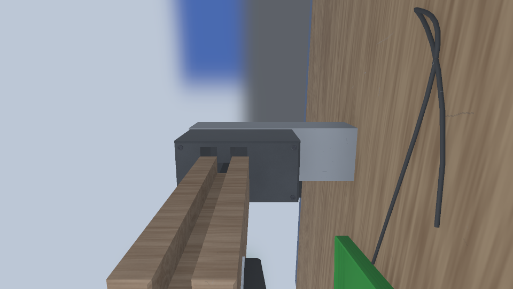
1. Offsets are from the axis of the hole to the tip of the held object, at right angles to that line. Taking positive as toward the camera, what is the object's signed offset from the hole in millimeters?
-3.1 mm

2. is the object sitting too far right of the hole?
yes

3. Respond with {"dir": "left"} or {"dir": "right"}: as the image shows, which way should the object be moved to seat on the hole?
{"dir": "left"}
